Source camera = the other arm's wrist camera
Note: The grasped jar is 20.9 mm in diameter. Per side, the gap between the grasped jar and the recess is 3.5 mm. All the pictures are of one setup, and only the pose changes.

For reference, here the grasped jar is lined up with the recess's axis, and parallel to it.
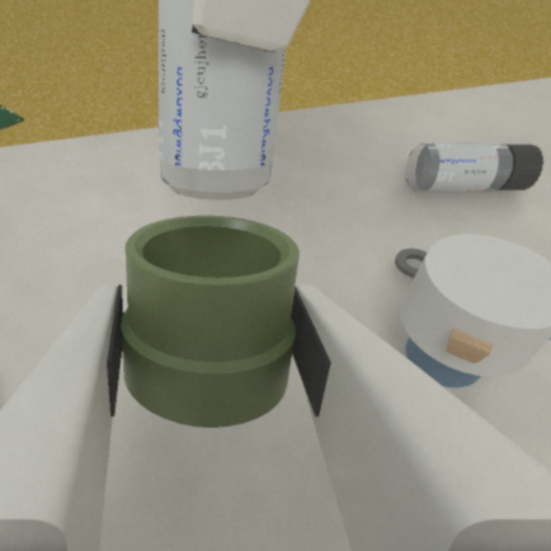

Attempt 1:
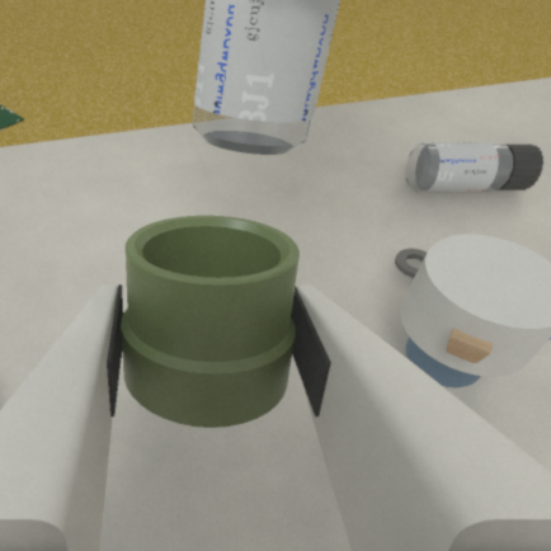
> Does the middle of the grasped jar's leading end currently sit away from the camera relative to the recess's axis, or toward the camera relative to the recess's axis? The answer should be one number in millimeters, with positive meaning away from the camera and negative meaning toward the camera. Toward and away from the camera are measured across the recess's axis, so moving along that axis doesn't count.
1.6
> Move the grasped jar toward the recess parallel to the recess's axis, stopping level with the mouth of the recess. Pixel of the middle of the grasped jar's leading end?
(239, 242)

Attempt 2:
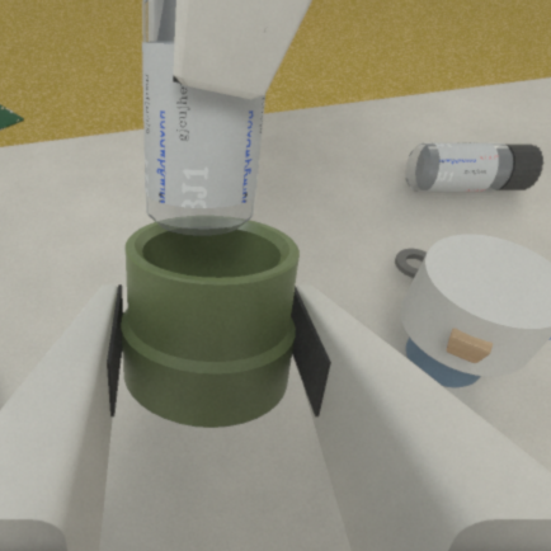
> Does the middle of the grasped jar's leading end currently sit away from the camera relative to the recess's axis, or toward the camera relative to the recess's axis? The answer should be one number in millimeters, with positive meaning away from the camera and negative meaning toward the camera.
-0.8
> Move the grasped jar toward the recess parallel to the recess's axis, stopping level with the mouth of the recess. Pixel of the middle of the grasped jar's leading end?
(198, 244)

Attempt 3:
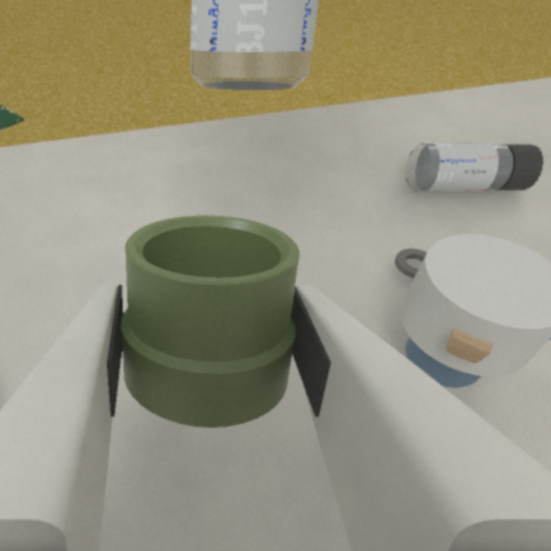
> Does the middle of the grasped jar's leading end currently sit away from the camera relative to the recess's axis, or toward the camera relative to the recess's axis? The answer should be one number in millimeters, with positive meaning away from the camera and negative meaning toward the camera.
5.2
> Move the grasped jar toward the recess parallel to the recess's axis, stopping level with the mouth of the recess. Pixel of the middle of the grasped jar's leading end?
(236, 235)

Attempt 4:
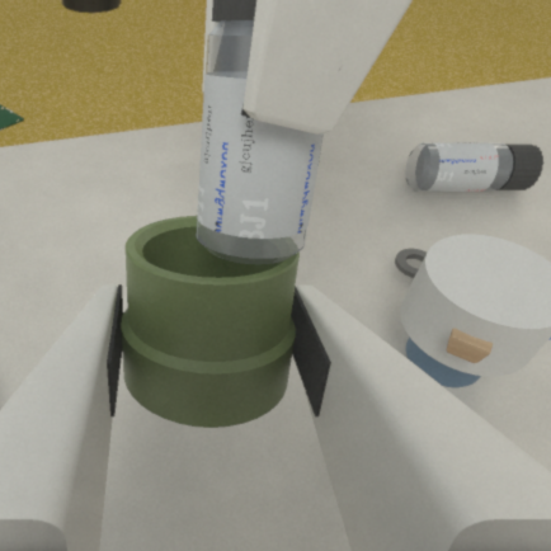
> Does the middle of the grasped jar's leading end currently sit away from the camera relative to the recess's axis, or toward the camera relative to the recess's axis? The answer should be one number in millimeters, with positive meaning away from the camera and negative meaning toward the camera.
-1.8
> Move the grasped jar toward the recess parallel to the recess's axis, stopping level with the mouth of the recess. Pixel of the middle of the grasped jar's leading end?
(248, 249)

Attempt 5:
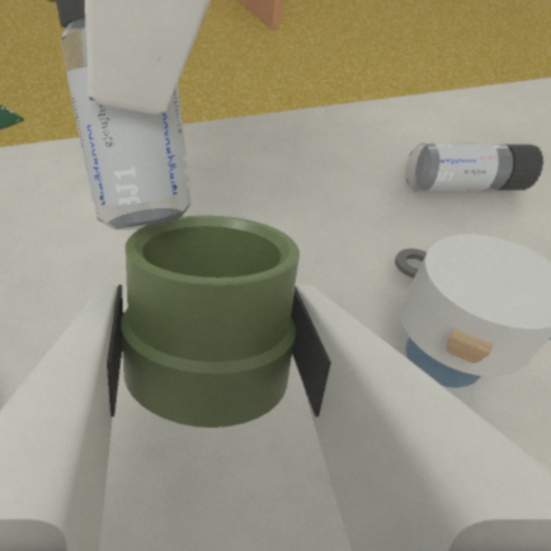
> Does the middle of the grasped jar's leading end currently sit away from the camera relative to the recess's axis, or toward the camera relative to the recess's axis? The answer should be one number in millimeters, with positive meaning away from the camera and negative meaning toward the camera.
10.0
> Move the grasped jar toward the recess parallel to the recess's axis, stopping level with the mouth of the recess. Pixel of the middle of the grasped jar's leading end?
(145, 225)

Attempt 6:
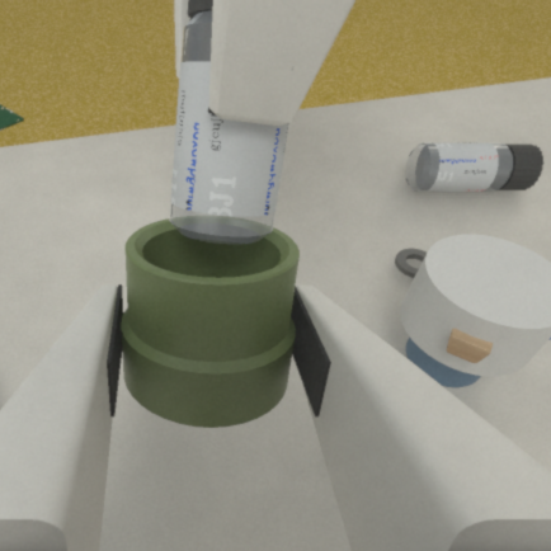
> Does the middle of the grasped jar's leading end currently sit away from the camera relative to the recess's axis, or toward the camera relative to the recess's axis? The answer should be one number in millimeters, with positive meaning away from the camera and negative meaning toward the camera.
2.6
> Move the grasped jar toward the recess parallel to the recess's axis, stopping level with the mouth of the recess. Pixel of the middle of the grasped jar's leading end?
(219, 239)
